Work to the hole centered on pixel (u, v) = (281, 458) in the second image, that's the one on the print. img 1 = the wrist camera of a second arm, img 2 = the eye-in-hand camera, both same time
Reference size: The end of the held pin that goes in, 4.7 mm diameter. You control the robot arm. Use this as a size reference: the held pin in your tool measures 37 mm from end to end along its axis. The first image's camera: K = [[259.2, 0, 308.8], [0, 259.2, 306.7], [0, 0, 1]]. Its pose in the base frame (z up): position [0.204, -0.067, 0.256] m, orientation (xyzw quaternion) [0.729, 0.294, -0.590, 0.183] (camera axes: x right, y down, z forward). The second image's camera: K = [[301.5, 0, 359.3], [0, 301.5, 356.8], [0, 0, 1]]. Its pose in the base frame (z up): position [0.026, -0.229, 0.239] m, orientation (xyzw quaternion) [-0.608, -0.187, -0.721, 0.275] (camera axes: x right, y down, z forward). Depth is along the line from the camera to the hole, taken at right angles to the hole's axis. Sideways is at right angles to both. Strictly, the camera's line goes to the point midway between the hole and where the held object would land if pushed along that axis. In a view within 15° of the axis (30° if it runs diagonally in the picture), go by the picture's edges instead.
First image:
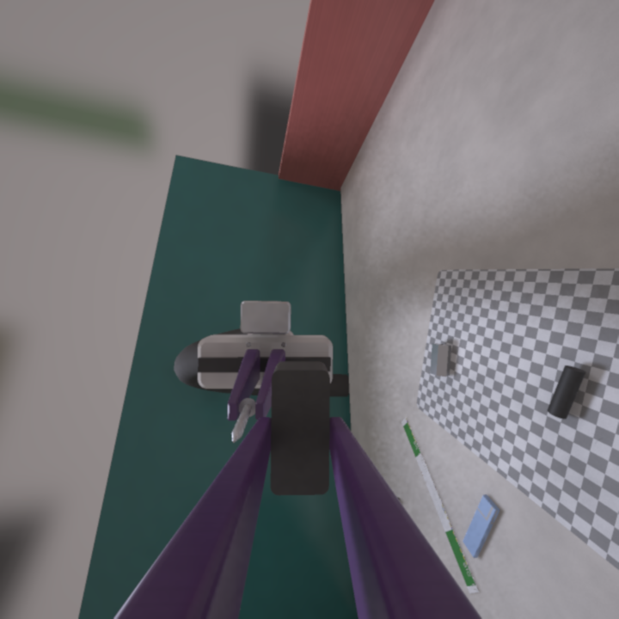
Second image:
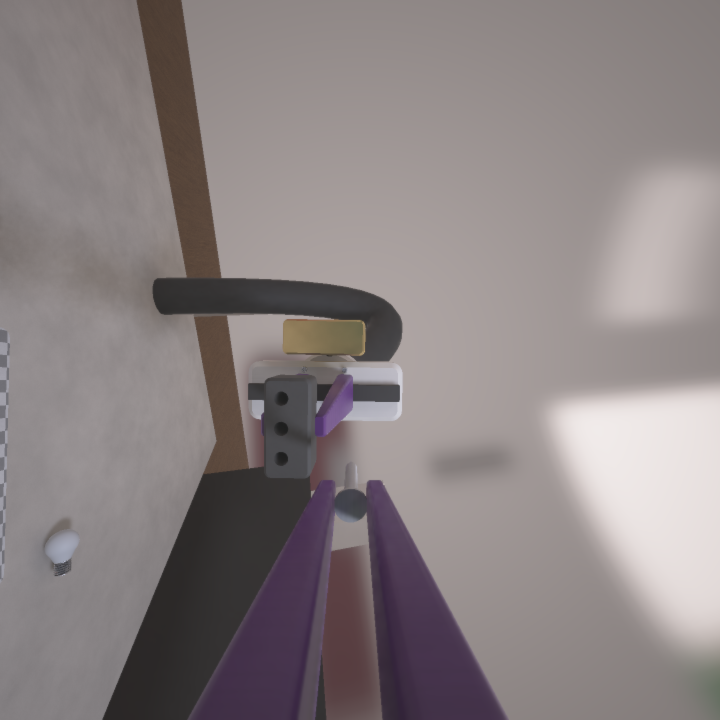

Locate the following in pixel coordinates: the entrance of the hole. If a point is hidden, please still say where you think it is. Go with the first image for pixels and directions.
(306, 445)

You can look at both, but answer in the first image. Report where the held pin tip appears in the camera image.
(233, 442)

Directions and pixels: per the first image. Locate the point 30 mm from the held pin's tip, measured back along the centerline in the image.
(245, 412)

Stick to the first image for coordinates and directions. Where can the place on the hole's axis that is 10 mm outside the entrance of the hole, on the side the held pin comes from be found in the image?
(305, 433)

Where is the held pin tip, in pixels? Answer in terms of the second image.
(351, 462)

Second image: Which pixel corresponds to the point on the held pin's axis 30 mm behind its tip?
(350, 494)

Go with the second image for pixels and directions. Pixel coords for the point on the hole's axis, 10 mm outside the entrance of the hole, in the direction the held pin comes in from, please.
(274, 467)

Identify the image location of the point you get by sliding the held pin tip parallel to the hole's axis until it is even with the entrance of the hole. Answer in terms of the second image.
(351, 459)

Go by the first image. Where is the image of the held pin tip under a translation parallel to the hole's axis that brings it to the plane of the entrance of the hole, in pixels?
(232, 445)

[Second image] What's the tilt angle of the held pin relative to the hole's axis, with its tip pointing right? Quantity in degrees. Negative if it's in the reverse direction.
-2

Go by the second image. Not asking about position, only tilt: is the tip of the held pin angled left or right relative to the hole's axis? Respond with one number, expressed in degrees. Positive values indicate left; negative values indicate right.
+2

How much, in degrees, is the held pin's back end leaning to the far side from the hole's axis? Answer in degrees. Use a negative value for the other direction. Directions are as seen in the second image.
-2

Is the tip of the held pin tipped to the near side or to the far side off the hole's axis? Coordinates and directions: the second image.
far side

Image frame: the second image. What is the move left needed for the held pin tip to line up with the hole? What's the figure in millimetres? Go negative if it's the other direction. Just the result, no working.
+28.4

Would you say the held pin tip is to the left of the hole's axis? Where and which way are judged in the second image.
no

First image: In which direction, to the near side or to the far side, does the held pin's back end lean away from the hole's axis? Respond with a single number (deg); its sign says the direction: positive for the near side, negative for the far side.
+1
